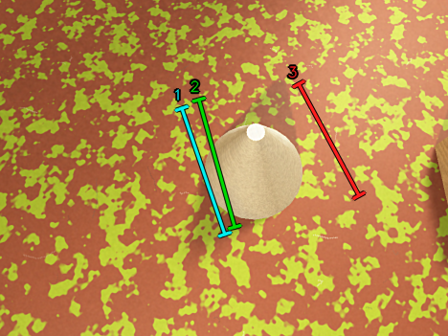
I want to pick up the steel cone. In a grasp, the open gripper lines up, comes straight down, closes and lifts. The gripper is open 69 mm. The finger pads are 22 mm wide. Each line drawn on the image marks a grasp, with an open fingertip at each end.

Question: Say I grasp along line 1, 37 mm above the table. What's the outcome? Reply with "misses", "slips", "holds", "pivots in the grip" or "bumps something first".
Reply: misses
